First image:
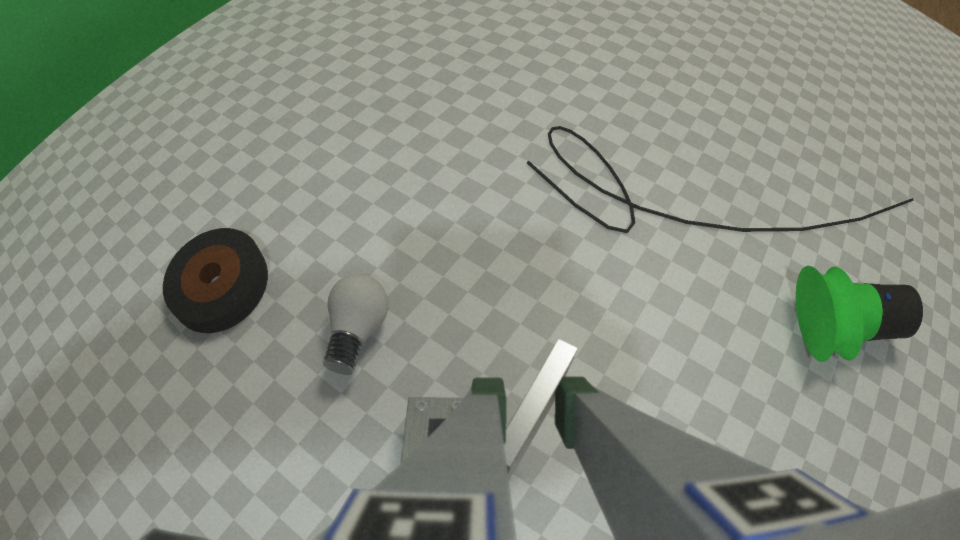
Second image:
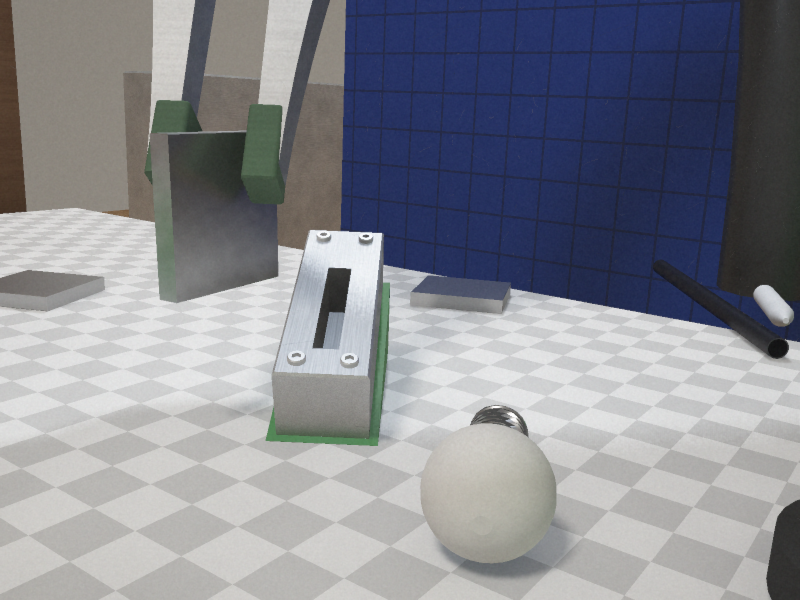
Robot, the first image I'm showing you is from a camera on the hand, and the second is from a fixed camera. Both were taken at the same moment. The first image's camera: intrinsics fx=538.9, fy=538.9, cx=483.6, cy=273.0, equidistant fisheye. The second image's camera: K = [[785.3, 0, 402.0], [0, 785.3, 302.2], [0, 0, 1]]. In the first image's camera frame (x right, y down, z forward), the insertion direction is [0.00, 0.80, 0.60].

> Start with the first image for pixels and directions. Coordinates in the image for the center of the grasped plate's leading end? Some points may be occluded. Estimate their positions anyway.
(521, 440)

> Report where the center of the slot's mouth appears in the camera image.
(435, 463)

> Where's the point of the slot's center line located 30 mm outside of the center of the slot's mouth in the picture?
(428, 408)

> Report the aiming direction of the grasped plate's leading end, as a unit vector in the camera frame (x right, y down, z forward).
[-0.03, 0.54, 0.84]

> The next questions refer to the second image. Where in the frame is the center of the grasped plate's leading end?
(223, 287)

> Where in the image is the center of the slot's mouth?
(333, 305)

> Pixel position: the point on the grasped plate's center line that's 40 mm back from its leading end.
(217, 134)

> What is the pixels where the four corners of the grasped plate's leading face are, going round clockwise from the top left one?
(159, 300), (262, 274), (278, 276), (177, 303)

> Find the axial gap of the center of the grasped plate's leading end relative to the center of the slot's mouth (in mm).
7.4 mm

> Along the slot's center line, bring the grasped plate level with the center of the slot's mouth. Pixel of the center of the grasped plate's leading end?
(225, 310)

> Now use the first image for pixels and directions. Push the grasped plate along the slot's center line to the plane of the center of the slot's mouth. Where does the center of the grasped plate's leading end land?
(520, 452)

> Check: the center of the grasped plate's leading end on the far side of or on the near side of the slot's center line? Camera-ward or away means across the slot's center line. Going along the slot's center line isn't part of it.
Far side

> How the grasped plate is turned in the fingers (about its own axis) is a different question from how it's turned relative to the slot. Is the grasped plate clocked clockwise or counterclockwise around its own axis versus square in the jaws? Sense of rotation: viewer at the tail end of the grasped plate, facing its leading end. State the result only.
Clockwise

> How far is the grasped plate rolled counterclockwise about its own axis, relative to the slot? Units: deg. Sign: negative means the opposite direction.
-30

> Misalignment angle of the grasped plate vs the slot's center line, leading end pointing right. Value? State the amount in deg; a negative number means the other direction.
-1

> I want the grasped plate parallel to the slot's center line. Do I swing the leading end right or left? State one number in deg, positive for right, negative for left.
1

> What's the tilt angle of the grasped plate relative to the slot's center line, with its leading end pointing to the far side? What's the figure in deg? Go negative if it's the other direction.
20

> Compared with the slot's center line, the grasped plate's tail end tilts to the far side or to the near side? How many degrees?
Near side, 20 degrees

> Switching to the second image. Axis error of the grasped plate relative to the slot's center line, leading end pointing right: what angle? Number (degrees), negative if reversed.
-2
